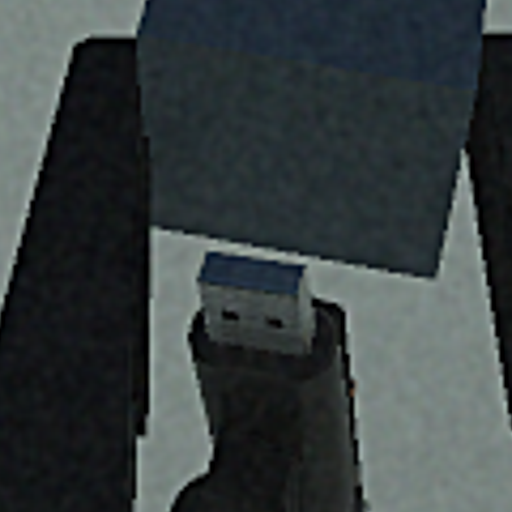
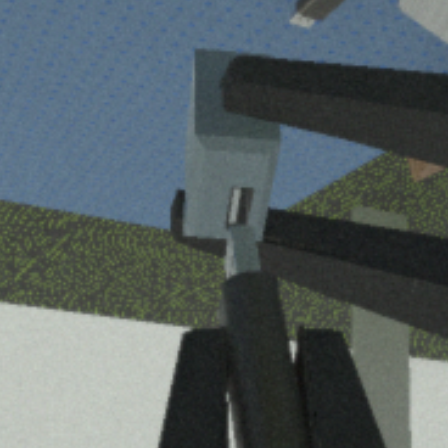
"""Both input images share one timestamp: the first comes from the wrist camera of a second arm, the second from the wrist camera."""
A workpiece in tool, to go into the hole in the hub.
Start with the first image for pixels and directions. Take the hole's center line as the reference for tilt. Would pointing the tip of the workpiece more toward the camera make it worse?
No

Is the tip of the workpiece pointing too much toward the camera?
No

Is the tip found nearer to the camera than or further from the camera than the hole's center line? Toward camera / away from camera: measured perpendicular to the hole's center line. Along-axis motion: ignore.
further

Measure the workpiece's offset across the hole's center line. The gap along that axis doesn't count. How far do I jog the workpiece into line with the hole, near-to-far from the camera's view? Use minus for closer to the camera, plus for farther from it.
-2.9 mm

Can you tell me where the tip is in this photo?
(251, 272)

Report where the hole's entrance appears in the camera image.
(332, 212)

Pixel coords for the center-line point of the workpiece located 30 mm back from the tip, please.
(277, 416)

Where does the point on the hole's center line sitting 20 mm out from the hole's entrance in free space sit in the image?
(323, 304)

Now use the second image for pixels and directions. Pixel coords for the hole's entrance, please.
(239, 209)

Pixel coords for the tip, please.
(238, 244)

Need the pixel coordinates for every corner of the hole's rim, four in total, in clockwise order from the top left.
(231, 186), (254, 187), (246, 230), (224, 229)

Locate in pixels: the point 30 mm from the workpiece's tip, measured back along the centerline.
(261, 386)

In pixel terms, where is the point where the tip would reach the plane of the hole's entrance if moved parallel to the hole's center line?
(235, 178)

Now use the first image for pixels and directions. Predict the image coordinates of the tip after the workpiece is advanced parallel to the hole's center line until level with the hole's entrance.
(253, 181)
